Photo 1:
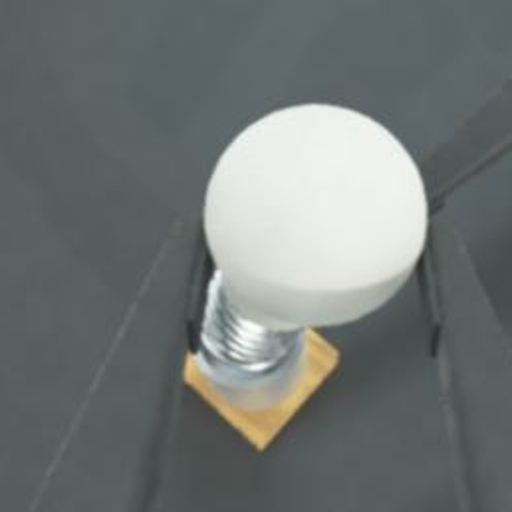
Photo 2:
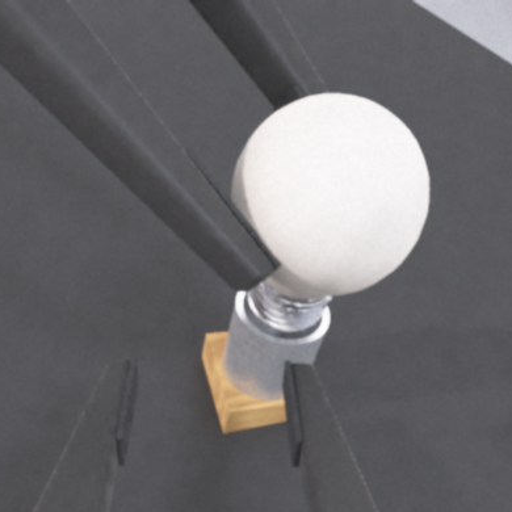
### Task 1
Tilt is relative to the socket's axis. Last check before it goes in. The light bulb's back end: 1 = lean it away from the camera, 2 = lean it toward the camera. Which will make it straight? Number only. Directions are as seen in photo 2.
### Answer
1

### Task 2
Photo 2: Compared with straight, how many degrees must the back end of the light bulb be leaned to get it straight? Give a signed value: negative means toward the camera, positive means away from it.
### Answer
+22°

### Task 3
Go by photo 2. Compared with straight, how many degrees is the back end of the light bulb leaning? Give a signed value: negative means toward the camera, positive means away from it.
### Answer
-22°
